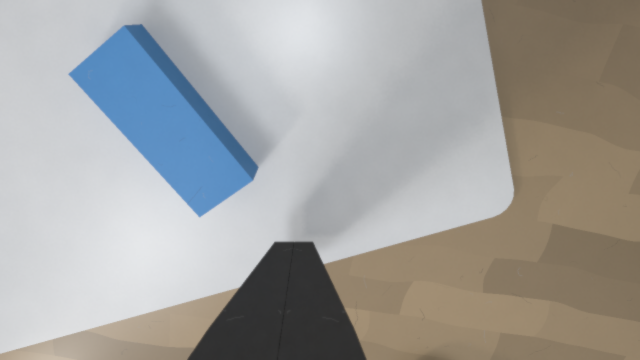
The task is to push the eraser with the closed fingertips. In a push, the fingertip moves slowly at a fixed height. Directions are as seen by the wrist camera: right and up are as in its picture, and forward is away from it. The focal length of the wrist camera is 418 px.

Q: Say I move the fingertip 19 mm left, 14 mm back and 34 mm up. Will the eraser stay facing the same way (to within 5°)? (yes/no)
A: no

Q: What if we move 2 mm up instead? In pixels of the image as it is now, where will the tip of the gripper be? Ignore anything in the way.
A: (294, 249)
